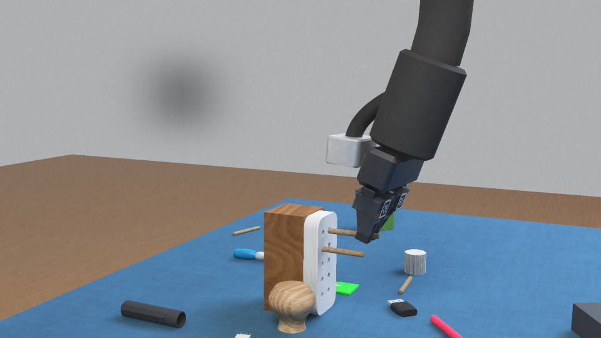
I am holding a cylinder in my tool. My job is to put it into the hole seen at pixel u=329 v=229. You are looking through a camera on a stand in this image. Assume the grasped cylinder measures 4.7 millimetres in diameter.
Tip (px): (328, 230)
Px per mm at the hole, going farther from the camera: 0.4
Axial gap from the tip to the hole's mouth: 2.4 mm
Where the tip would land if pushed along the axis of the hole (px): (325, 230)

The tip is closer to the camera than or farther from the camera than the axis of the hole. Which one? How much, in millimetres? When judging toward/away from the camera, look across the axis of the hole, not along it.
Hard to tell from this view: somewhere between 14.0 mm closer and 4.0 mm closer. A closer look or another angle would help.

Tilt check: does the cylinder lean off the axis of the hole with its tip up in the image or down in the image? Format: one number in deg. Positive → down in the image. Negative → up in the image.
1
